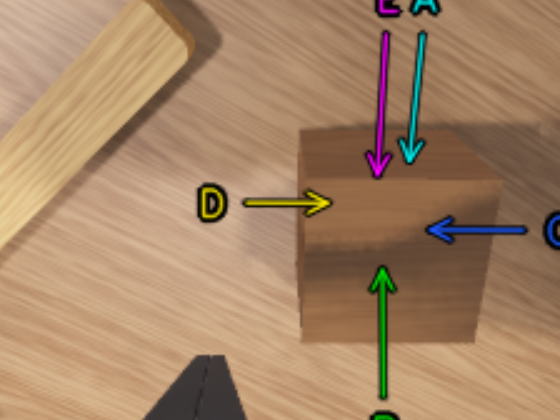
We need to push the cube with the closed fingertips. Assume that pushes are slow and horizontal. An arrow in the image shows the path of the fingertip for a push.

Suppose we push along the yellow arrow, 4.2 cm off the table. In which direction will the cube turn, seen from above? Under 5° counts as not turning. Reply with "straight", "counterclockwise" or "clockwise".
clockwise
